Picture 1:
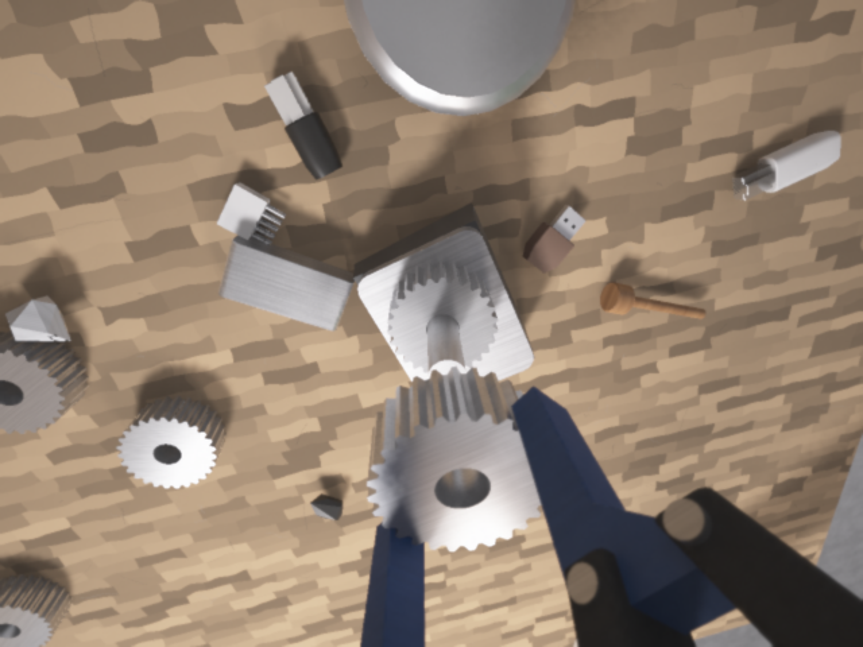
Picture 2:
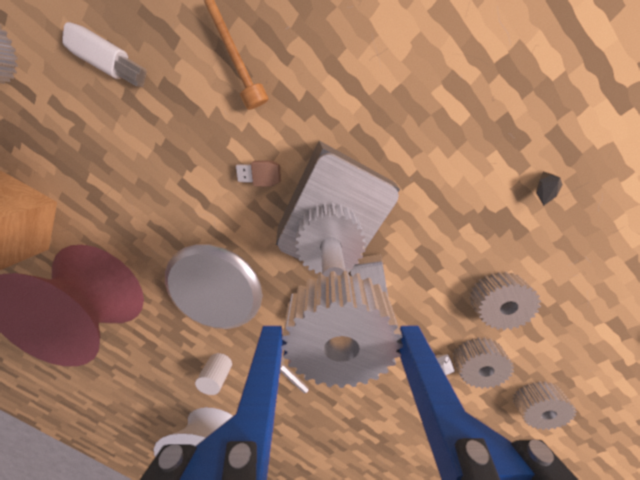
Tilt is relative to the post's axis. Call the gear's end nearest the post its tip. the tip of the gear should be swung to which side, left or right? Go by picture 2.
left

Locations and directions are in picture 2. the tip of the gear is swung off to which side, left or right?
right
